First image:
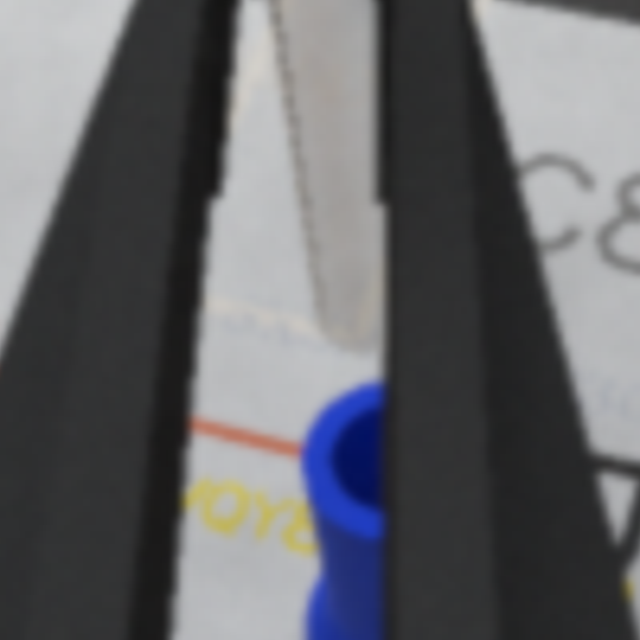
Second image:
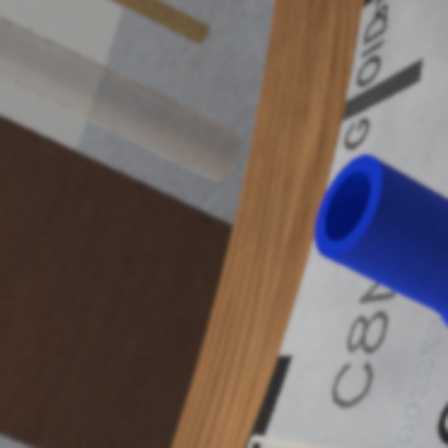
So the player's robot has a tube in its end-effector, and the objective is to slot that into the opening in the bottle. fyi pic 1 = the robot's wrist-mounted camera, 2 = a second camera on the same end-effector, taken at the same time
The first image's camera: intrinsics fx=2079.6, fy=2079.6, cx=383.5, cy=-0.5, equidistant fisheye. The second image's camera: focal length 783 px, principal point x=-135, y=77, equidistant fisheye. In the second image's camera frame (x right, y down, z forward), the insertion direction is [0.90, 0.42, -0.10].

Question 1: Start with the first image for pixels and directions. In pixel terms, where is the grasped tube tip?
x=364, y=313
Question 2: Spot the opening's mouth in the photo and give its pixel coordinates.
x=393, y=457
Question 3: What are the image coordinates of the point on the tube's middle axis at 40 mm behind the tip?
x=331, y=53
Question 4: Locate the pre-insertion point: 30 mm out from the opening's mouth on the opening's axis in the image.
x=376, y=307
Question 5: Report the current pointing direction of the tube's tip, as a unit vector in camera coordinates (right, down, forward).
[0.06, 0.67, 0.74]
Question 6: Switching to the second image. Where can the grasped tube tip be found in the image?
x=226, y=156
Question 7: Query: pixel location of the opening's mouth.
x=347, y=205
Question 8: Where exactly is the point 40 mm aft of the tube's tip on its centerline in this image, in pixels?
x=23, y=58
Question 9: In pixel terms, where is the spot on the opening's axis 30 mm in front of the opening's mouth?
x=216, y=138
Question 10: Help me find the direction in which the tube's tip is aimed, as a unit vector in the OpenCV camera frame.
[0.90, 0.42, -0.10]
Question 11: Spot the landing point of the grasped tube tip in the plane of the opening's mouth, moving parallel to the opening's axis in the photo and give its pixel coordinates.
x=342, y=215
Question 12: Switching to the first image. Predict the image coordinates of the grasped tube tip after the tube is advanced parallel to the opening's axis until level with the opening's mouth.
x=381, y=446
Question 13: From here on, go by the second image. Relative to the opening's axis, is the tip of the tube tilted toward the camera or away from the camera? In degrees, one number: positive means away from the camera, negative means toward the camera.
0
